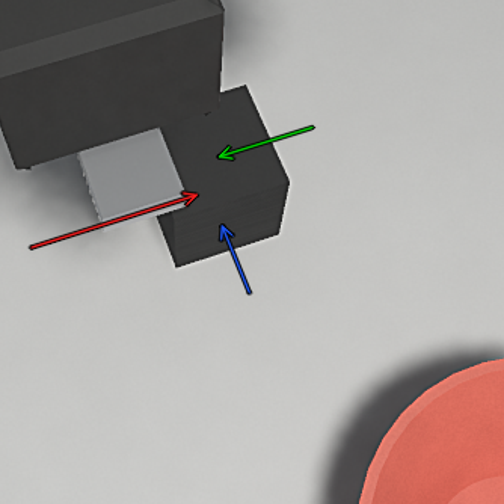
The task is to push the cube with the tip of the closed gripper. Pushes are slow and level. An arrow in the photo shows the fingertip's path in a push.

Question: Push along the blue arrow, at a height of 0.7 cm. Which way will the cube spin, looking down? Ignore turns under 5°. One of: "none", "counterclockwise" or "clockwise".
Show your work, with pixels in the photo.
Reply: The push goes from [249, 292] to [222, 226].
In the photo, it goes mostly up.
The center of mass is at [210, 178]. Projected to the push's height, it's at [209, 197].
The push's line passes through the center of mass.
Pushing up, through the center of mass, slides it with almost no turn.
Answer: none
